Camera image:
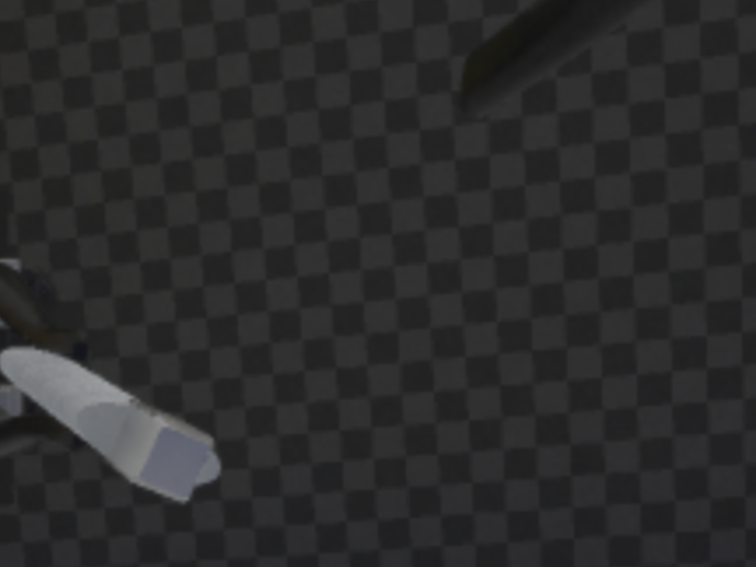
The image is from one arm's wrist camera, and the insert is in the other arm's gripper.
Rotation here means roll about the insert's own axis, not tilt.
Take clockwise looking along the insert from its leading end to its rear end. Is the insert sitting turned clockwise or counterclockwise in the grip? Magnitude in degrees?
clockwise, 24°

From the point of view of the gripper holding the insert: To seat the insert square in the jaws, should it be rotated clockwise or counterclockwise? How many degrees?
clockwise, 24°

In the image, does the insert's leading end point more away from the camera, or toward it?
toward

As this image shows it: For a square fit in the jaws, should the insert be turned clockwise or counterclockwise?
counterclockwise
